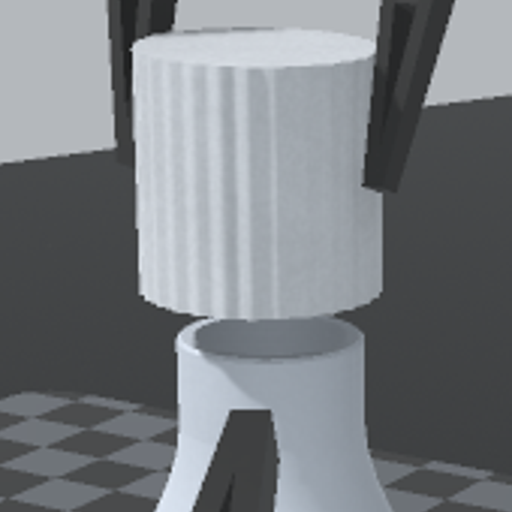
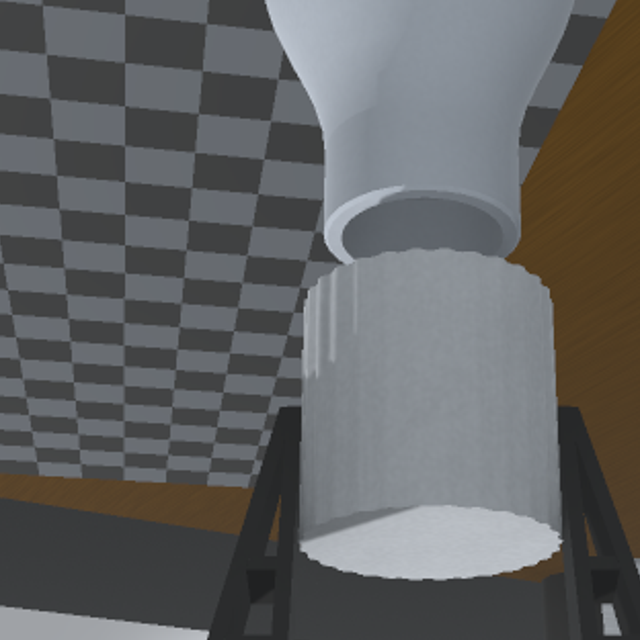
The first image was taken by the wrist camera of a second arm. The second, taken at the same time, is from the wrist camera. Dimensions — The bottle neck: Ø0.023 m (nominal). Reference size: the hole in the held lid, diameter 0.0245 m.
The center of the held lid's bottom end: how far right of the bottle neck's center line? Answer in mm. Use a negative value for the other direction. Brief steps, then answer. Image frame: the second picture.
Leading end at [427, 307], bottle neck at [422, 239]
Gap along the axis ≈ 6.8 mm
Pushed straight on, it lands at [427, 255]
Its miss has a component of 5.0 px right
Scale that way ≈ 8.5 px/mm
Offset = 5.0 / 8.5 = 0.6 mm
Answer: 0.6
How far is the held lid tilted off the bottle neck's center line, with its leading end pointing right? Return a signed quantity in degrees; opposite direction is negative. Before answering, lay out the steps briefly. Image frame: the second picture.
Leading end at [427, 307]
20 mm back along its center line: [429, 467]
If it were straight, that would be at [429, 467]
The difference has a component of 0.0 px right
At about 8.89 px/mm, that's 0.0 / 8.89 = 0.0 mm
Its back end leans asin(0.0 / 20) = 0° that way
Answer: 0
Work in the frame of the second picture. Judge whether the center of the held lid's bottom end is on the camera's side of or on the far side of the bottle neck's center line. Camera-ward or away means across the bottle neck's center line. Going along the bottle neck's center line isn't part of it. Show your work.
The second picture: leading end at [427, 307], bottle neck at [422, 239]
The first picture: leading end at [261, 288], bottle neck at [270, 334]
Let g be the gap along the axis, d the offset away from the second picture's camera, and s the offset to the right in the second picture
s ≈ 0.6 mm
In the second picture it looks 8.0 mm out along the axis: 0.88 g + 0.48 d = 8.0
In the first picture it looks 5.5 mm out along the axis: 0.96 g - 0.25 d - 0.1 s = 5.5
Solving: g = 6.9 mm, d = 4.1 mm
Answer: Far side
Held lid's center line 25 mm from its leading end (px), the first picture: [258, 82]
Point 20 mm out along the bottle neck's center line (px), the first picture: [268, 174]
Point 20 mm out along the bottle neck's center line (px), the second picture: [423, 398]
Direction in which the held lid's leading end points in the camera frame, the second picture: [0.00, -0.94, 0.34]
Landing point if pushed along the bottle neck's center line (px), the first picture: [262, 343]
